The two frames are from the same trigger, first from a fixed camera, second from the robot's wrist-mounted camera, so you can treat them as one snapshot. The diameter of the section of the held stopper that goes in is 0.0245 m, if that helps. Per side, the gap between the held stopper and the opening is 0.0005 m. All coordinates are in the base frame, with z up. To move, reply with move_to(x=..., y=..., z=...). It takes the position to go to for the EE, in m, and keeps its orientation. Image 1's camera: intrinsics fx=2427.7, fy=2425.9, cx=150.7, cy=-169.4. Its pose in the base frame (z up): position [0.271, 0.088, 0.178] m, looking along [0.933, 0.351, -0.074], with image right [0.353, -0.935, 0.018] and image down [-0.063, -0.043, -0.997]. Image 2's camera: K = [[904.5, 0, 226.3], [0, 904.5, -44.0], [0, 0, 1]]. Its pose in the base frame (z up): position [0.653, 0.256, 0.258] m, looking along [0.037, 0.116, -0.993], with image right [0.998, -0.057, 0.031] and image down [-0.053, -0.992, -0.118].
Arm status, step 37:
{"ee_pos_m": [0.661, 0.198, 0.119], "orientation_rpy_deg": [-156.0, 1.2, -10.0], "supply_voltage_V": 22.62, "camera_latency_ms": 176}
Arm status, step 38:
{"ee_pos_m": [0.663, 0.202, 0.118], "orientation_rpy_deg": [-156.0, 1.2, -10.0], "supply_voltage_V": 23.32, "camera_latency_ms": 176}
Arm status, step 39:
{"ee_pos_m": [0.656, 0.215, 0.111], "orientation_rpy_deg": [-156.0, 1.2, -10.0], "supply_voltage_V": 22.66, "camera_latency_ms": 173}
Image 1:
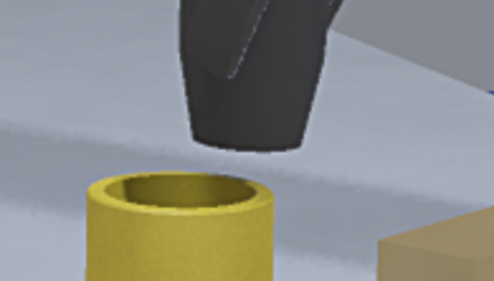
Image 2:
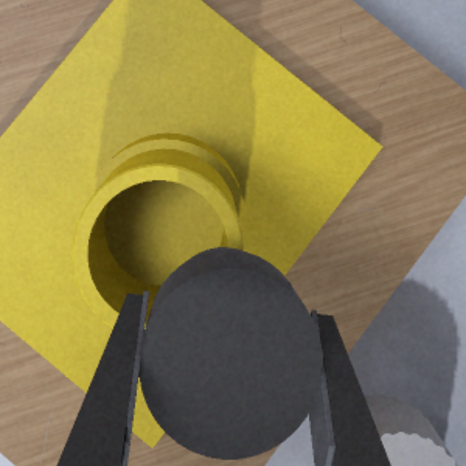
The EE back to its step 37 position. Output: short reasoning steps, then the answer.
Now at [0.656, 0.215, 0.111]
Move by [0.005, -0.017, 0.008]
x: 0.656 + 0.005 = 0.661
y: 0.215 - 0.017 = 0.198
z: 0.111 + 0.008 = 0.119
=> move_to(x=0.661, y=0.198, z=0.119)
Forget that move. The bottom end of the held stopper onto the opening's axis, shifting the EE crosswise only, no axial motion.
move_to(x=0.645, y=0.223, z=0.111)
